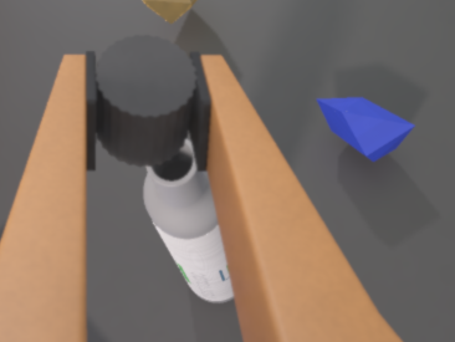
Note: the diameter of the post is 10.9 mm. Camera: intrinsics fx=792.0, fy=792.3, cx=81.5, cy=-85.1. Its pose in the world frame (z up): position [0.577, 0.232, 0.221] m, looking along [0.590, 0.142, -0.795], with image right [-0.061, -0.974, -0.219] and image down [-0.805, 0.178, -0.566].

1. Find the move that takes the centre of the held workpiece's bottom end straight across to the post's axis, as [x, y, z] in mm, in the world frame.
[-1.5, -3.3, 0.0]

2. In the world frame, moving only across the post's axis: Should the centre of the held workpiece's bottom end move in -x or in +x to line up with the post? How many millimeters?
-x, 1.5 mm

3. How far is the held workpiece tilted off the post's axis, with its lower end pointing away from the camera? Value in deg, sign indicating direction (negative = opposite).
-8

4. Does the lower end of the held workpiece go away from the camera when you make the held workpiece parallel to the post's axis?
Yes

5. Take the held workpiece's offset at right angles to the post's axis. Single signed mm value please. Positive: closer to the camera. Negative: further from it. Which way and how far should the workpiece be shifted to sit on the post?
2.4

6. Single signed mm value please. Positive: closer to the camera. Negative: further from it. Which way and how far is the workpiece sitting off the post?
-2.4

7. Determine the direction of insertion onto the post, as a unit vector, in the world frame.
[0.00, 0.00, -1.00]

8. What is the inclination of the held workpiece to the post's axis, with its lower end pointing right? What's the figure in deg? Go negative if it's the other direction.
-16

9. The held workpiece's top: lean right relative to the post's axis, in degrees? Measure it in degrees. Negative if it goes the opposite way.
16

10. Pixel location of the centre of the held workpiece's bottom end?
(141, 124)

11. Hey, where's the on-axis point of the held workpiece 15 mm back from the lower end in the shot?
(145, 76)

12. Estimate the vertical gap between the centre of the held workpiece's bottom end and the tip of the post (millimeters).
17.1 mm

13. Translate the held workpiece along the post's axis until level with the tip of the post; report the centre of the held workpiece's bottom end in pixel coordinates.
(154, 154)

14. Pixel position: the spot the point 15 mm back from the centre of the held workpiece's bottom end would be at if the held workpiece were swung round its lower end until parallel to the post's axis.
(127, 93)
